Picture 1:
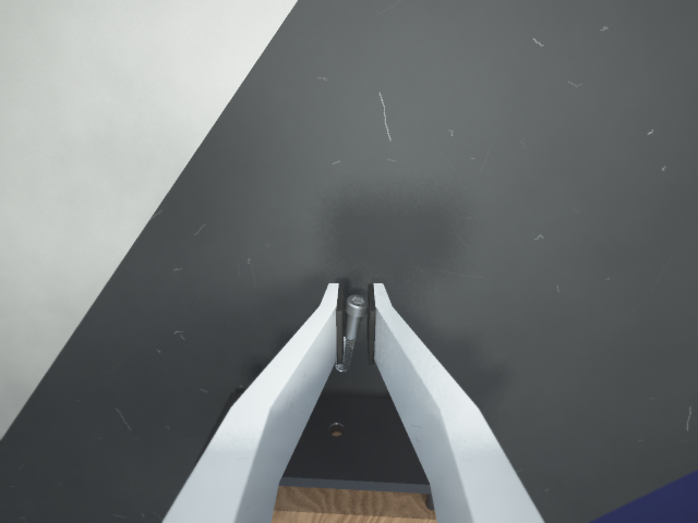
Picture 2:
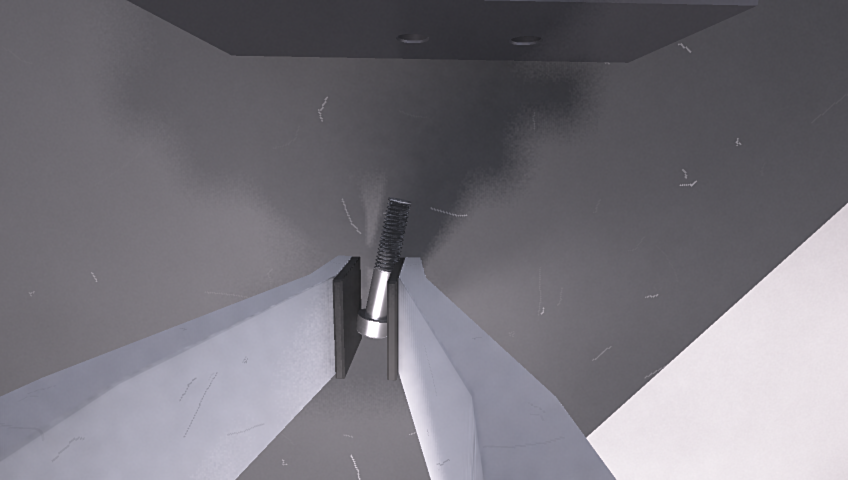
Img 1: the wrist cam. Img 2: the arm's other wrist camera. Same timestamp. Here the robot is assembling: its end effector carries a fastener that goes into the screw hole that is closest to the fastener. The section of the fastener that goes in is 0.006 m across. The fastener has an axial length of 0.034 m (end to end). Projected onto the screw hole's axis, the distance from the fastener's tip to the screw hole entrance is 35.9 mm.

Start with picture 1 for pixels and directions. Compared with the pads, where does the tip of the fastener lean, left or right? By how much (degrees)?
11° left
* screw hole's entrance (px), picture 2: (412, 38)
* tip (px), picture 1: (341, 366)
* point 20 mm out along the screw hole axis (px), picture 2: (411, 131)
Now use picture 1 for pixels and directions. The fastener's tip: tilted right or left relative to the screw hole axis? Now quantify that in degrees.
11° left
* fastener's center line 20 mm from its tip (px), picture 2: (383, 277)
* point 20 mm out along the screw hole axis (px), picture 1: (335, 396)
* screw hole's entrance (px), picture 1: (336, 429)
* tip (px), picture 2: (400, 199)
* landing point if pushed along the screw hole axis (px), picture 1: (342, 427)
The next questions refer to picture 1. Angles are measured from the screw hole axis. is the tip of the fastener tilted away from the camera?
yes
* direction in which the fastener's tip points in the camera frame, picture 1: [-0.21, 0.88, 0.42]
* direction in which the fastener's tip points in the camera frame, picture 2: [0.21, -0.96, -0.16]
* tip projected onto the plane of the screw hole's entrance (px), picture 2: (400, 39)
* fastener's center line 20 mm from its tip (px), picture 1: (350, 330)
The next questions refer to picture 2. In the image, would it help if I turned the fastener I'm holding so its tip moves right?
No
